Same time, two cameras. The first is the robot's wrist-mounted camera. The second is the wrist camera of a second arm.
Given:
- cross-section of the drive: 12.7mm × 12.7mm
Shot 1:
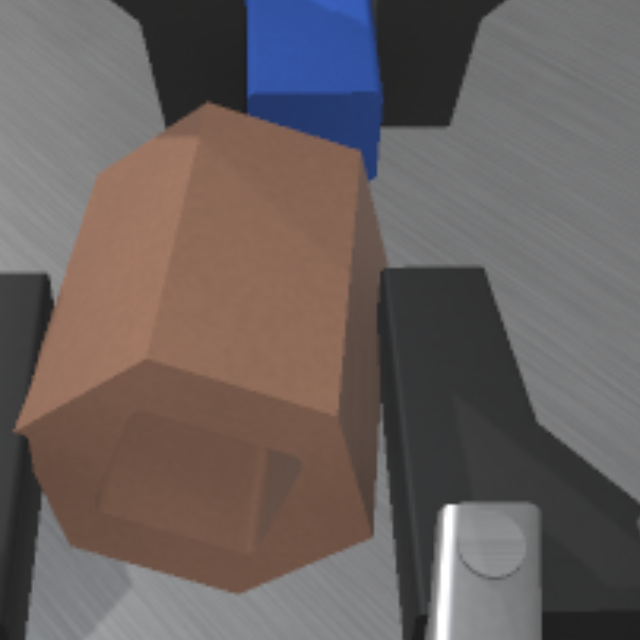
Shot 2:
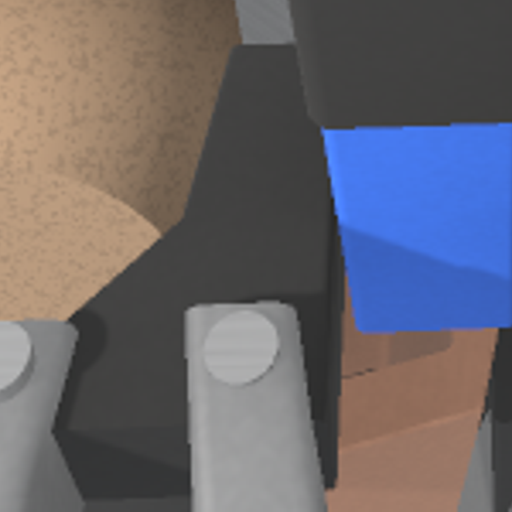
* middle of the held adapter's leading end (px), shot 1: (244, 217)
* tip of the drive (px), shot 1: (313, 138)
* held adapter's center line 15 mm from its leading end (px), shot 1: (220, 347)
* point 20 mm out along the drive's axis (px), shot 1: (324, 314)
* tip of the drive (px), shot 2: (435, 250)
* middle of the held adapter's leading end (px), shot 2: (359, 295)
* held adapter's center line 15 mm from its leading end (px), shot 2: (347, 382)
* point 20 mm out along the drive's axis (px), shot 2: (442, 346)
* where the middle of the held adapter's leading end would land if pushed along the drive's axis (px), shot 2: (352, 248)
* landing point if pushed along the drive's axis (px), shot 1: (243, 142)
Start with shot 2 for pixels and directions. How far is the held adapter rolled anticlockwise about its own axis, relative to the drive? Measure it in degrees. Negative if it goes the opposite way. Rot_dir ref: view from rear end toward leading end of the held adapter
-16.9
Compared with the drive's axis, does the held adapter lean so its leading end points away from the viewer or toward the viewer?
away
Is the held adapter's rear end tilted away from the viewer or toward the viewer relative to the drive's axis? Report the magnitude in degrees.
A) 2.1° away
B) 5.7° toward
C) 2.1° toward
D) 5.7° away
B
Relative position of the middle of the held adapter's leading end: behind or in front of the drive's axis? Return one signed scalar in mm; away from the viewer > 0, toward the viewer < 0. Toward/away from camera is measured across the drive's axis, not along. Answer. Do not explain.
+1.2
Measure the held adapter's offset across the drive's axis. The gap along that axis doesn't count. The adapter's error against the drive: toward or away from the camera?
Away
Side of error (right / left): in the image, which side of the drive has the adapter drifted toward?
Left
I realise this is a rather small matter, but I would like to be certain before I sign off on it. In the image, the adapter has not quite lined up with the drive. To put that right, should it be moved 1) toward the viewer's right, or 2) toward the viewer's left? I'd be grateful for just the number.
1
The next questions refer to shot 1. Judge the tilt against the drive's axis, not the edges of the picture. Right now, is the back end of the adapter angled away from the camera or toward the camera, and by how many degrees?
Toward the camera, 6.9 degrees
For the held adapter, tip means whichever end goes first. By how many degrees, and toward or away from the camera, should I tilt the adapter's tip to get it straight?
6.9 degrees, toward the camera.
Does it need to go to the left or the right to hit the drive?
right
